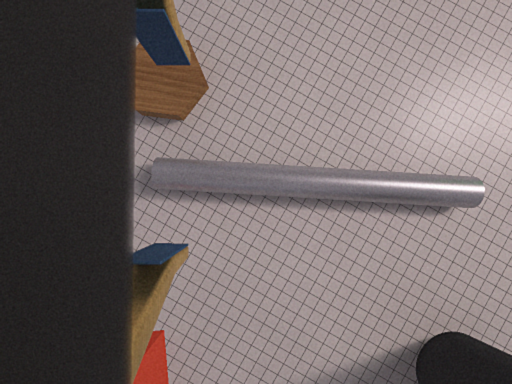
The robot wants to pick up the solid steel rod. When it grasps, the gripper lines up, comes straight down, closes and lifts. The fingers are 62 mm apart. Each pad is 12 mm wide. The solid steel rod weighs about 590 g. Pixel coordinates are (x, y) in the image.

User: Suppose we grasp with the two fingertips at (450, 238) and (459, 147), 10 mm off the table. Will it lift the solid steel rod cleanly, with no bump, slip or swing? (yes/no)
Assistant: no
